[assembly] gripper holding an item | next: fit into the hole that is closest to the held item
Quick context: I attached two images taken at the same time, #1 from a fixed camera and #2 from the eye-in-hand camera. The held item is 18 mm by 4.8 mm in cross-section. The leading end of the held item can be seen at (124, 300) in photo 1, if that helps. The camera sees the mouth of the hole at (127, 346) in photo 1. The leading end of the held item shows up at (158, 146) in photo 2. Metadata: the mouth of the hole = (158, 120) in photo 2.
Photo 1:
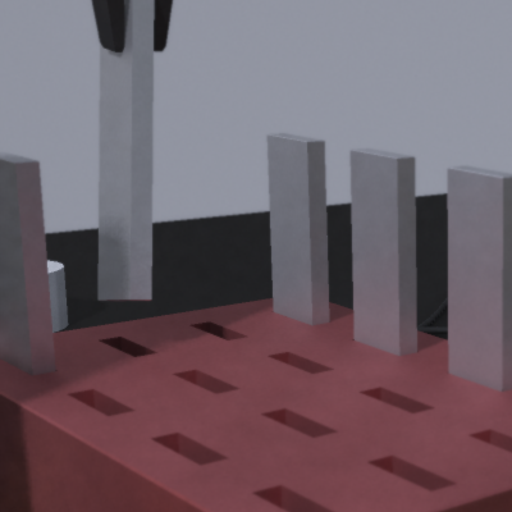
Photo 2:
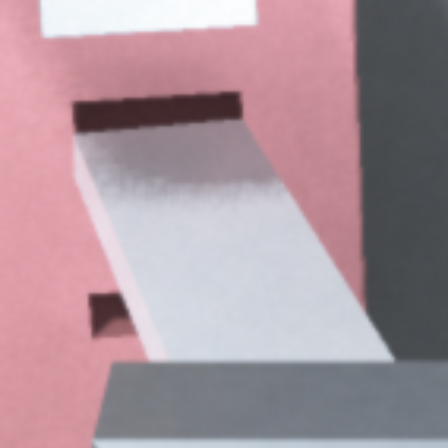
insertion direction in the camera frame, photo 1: [-0.03, 0.97, 0.25]
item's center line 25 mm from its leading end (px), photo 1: (125, 189)

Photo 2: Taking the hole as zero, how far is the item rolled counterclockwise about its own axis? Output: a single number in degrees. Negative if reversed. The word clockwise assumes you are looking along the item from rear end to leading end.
-2

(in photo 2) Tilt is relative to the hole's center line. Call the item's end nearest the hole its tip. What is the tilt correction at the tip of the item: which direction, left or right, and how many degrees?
Right, 11°
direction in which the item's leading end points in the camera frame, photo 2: [-0.28, -0.44, 0.85]
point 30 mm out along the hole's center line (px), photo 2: (163, 205)
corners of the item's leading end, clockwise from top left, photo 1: (97, 300), (130, 300), (151, 300), (118, 301)
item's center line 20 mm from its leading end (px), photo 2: (203, 233)
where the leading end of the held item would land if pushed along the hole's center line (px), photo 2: (157, 119)
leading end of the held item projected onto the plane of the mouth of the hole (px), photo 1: (127, 346)
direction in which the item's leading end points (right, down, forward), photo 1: [-0.01, 1.00, 0.00]

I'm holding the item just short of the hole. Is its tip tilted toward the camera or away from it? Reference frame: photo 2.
Toward the camera.

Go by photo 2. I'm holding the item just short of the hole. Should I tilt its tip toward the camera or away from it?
Away from the camera.
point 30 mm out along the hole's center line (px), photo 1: (119, 215)

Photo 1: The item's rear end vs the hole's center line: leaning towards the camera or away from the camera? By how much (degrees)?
14° away
